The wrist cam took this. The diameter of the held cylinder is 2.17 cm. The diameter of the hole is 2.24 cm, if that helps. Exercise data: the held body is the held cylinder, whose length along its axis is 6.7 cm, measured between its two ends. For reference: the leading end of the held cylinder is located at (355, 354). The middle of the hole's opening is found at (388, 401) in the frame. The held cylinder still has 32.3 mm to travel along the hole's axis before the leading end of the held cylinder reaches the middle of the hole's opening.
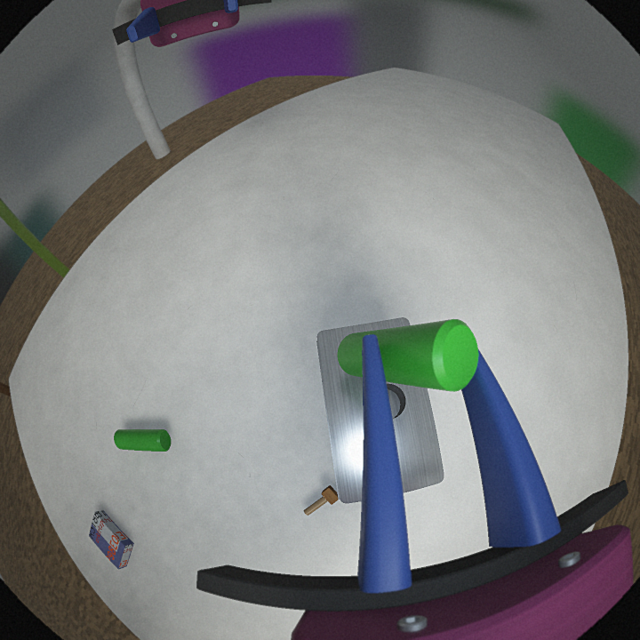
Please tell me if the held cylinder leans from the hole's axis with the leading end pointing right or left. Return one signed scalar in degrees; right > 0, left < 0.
-26
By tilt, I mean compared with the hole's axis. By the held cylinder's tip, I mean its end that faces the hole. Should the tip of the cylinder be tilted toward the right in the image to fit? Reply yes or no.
yes
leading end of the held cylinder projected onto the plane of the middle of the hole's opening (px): (353, 370)
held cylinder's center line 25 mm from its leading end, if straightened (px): (357, 335)
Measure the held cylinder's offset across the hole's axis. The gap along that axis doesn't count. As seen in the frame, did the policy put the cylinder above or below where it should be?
Above
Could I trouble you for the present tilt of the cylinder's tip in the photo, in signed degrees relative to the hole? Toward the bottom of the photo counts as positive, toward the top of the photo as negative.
-18°
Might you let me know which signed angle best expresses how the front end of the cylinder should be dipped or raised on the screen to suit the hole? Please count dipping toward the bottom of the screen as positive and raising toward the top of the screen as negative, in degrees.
+18°
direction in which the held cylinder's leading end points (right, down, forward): [-0.35, 0.12, 0.93]
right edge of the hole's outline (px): (405, 400)
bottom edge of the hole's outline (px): (389, 419)
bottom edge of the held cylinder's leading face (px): (353, 371)
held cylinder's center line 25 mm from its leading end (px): (383, 355)
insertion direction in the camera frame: [0.10, 0.45, 0.89]
